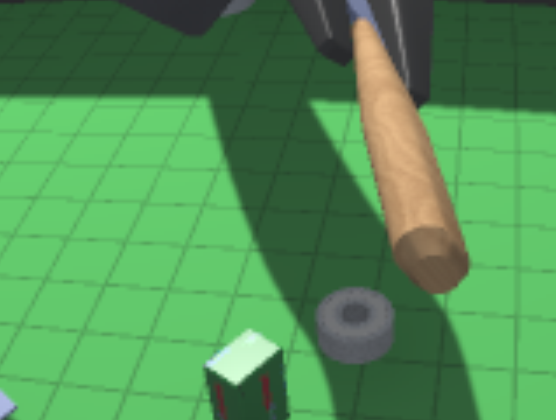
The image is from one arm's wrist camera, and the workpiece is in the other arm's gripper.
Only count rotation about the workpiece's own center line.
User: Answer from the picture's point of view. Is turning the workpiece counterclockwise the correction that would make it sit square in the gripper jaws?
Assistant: Yes
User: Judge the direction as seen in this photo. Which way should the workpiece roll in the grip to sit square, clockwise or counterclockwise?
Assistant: Counterclockwise
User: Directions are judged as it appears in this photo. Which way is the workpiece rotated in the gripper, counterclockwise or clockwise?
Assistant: Clockwise
